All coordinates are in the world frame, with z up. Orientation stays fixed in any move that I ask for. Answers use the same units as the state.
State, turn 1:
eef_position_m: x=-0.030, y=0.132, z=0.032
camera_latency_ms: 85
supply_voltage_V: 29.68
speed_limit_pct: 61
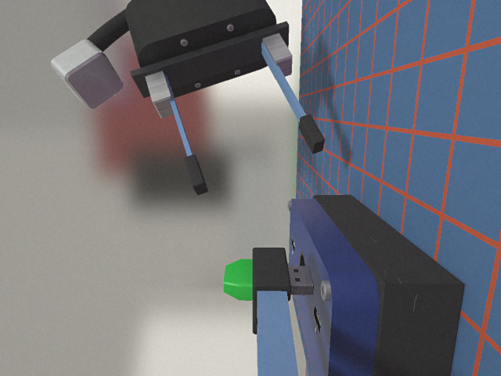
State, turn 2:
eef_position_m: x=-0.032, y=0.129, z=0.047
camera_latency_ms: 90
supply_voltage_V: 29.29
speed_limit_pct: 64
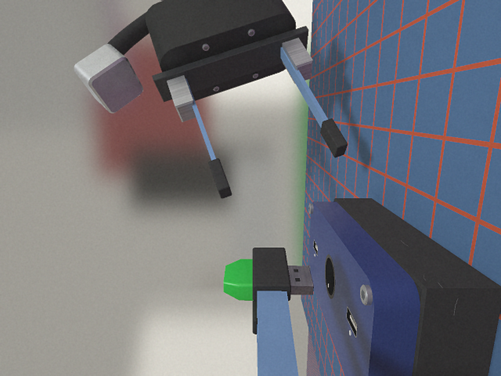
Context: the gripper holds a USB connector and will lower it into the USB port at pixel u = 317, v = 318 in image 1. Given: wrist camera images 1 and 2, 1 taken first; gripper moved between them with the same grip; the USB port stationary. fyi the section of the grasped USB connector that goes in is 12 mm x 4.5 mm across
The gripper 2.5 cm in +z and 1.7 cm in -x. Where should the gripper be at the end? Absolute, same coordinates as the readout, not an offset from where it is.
x=-0.049, y=0.129, z=0.072
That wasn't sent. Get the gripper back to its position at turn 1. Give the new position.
x=-0.030, y=0.132, z=0.032
